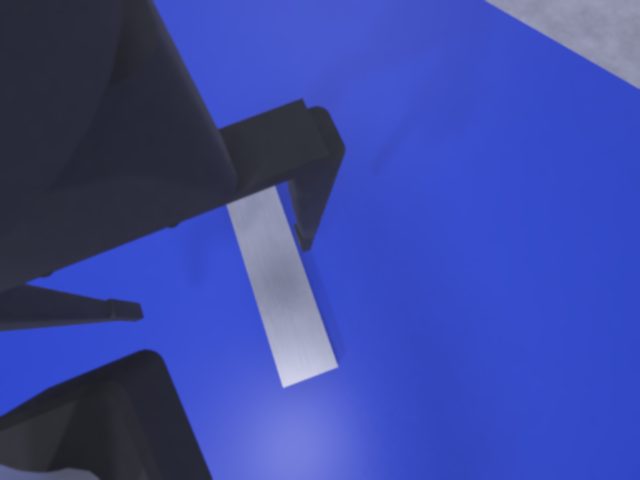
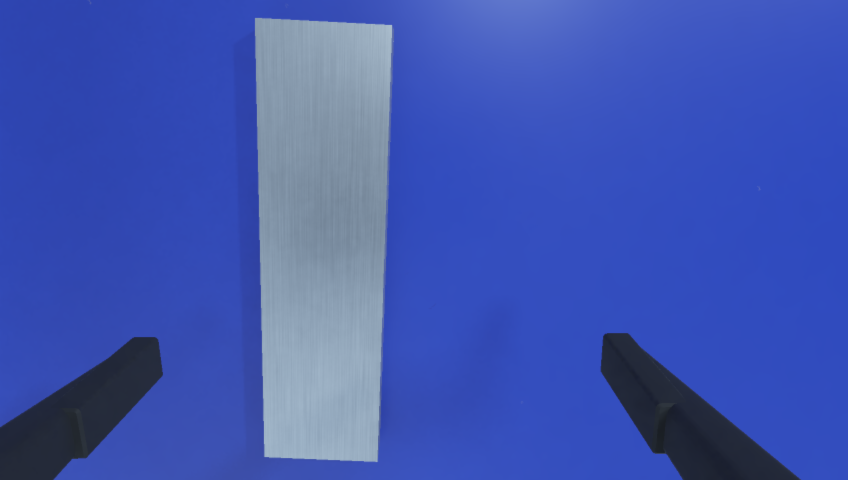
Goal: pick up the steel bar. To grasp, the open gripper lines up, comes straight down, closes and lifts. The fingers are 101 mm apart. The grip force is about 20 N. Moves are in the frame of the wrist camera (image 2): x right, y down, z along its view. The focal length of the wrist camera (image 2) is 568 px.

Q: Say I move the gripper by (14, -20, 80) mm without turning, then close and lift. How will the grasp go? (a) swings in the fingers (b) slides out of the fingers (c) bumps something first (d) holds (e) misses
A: c
